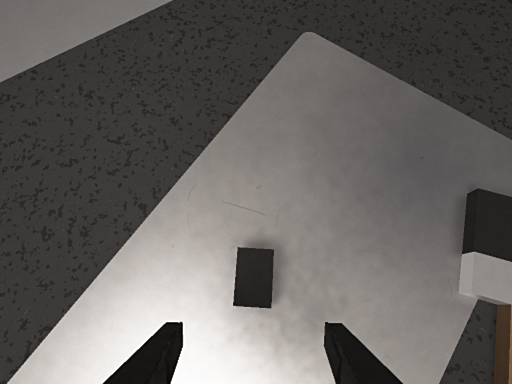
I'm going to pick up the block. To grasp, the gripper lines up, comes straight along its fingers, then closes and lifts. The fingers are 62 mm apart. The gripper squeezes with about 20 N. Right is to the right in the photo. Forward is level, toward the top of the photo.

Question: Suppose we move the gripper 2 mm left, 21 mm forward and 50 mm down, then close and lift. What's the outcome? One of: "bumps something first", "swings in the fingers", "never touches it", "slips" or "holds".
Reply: holds

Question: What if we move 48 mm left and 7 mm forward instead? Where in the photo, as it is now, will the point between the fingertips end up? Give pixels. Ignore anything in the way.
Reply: (146, 316)

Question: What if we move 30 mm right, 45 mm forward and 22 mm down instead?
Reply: (308, 240)

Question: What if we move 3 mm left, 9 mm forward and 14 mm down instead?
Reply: (247, 311)
